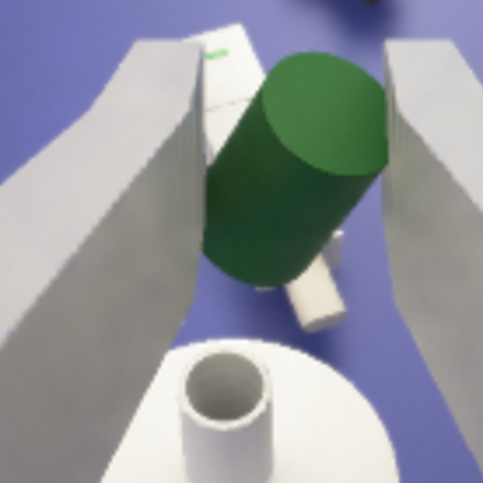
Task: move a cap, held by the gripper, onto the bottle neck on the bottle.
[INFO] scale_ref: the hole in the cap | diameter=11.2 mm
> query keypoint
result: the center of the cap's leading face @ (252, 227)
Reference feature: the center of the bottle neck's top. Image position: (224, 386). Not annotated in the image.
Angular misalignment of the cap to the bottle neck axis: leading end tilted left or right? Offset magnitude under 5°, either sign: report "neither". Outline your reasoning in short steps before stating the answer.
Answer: Leading end at (252, 227)
20 mm back along its center line: (327, 118)
If it were straight, that would be at (248, 104)
The difference has a component of 78.3 px right
At about 10.47 px/mm, that's 78.3 / 10.47 = 7.5 mm
Its tail end leans asin(7.5 / 20) = 22° that way, so its leading end points left
=> left

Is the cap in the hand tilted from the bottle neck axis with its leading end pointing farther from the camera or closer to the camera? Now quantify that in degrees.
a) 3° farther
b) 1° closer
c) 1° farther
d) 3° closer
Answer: a

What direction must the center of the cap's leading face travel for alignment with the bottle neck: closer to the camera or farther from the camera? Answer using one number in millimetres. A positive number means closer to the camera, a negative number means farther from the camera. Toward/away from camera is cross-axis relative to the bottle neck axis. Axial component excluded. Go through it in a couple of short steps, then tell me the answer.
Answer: Leading end at (252, 227), bottle neck at (224, 386)
Gap along the axis ≈ 21.3 mm
Pushed straight on, it lands at (255, 338)
Its miss has a component of 46.7 px farther from the camera
Scale that way ≈ 7.84 px/mm
Offset = 46.7 / 7.84 = 6.0 mm
=> 6.0

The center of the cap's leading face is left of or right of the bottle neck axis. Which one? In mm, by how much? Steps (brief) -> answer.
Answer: Leading end at (252, 227), bottle neck at (224, 386)
Gap along the axis ≈ 21.3 mm
Pushed straight on, it lands at (255, 338)
Its miss has a component of 33.3 px right
Scale that way ≈ 8.97 px/mm
Offset = 33.3 / 8.97 = 3.7 mm
=> right, 3.7 mm

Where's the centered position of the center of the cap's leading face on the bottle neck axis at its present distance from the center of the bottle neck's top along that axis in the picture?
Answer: (218, 277)

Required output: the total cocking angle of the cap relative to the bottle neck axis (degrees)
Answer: 22°

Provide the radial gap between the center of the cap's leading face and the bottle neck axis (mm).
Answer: 7.0 mm
